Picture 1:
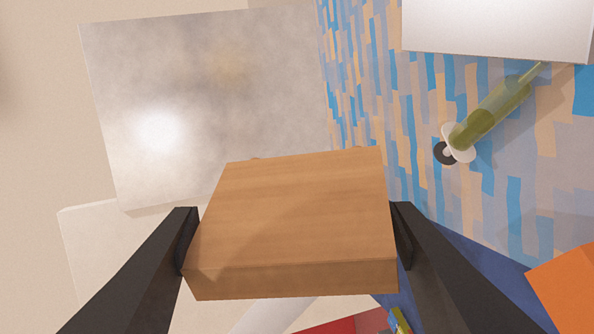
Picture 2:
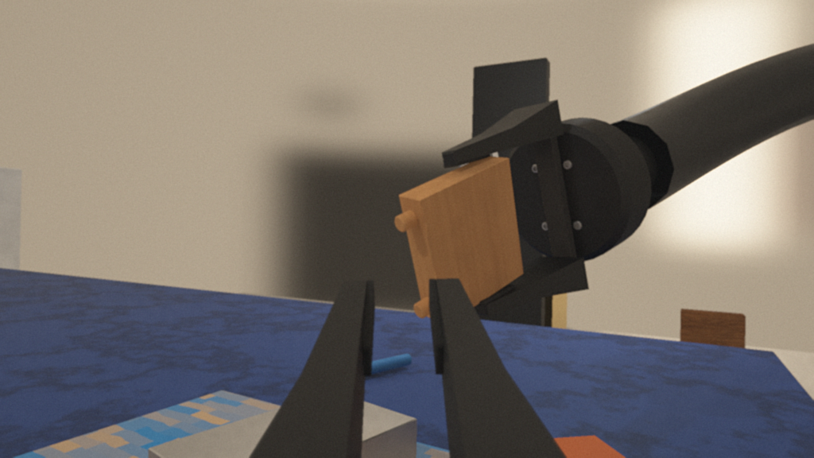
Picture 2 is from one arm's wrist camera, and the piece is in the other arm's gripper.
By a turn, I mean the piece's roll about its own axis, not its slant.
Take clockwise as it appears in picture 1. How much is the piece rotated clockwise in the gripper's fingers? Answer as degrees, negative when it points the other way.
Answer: -11
